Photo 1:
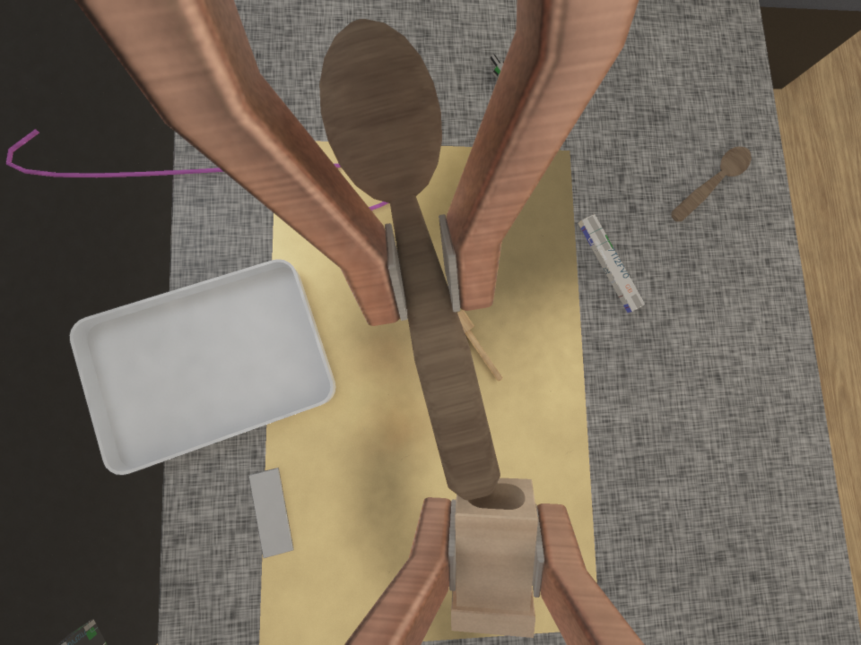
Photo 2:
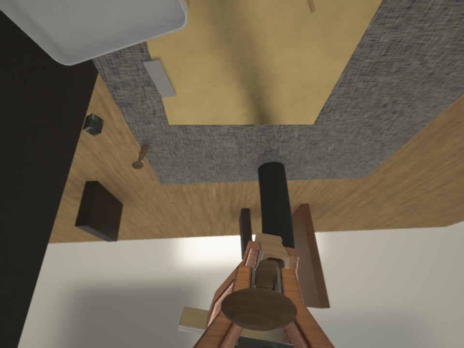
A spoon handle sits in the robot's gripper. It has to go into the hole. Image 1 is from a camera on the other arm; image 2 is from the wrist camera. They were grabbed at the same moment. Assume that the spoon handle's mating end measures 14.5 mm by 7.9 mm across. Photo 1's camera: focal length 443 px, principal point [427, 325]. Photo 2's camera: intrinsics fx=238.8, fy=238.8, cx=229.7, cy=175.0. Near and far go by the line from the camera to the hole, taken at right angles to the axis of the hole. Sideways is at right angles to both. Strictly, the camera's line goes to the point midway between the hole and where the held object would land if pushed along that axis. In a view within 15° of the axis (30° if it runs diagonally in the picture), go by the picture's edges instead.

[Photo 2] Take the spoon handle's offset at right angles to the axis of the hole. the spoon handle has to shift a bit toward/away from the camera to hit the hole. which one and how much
away, 1.7 mm

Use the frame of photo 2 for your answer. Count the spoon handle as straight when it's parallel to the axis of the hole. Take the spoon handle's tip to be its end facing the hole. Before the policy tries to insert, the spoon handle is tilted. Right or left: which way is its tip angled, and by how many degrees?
Right, 4 degrees

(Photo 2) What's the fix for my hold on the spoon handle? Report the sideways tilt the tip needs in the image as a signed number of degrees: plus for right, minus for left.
-4°

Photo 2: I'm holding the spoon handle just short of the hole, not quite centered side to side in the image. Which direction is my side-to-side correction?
Rightward.

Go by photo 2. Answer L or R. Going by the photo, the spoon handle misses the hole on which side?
L

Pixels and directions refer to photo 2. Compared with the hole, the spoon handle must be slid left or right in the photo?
Right

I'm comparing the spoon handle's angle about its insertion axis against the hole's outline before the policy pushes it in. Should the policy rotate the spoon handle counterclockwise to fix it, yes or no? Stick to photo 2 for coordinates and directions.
No.

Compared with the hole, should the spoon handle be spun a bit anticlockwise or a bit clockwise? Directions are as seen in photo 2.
clockwise

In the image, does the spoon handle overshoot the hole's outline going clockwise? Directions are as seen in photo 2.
No.

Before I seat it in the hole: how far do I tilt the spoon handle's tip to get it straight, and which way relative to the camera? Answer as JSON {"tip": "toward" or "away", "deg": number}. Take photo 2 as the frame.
{"tip": "toward", "deg": 19}

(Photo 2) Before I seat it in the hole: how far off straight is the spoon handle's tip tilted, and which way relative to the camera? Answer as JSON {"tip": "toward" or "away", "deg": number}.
{"tip": "away", "deg": 19}
